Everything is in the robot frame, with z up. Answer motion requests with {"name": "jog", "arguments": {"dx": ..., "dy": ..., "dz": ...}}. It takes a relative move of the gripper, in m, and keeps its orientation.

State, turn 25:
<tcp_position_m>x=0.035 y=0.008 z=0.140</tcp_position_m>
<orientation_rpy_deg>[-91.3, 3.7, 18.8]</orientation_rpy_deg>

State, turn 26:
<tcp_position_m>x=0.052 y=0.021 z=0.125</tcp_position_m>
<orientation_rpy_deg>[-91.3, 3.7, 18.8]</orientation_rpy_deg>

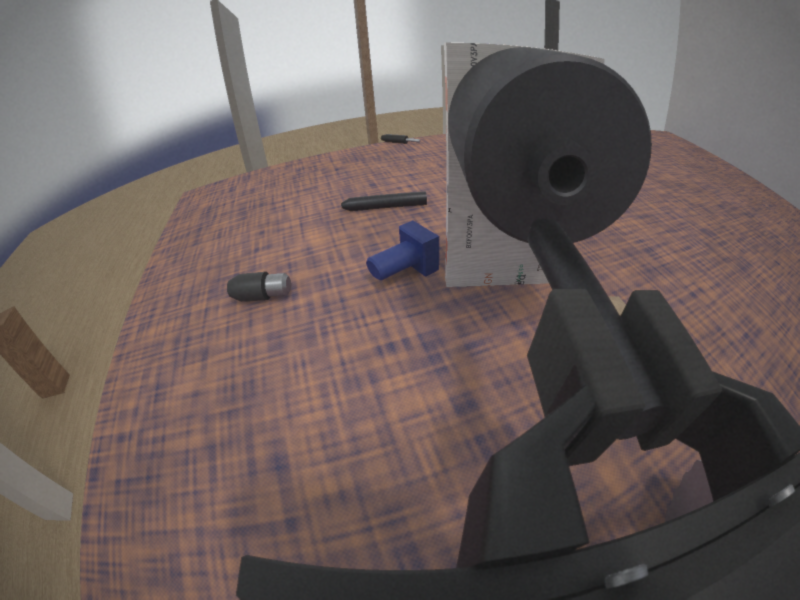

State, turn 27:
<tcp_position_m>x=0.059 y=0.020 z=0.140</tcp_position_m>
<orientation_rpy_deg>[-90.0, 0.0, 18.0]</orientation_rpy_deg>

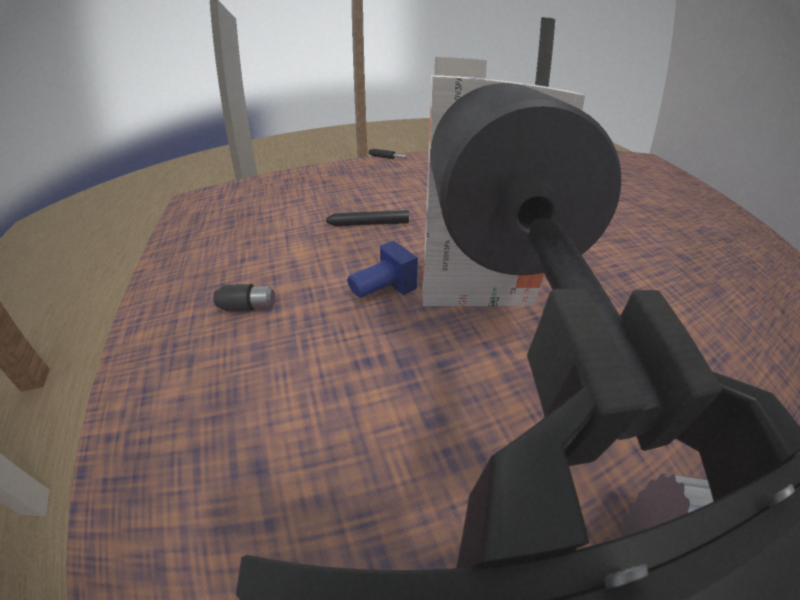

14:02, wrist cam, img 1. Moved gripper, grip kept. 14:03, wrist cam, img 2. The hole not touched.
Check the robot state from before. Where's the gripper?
x=0.059 y=0.020 z=0.140
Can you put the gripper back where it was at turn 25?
{"name": "jog", "arguments": {"dx": -0.024, "dy": -0.012, "dz": 0.000}}
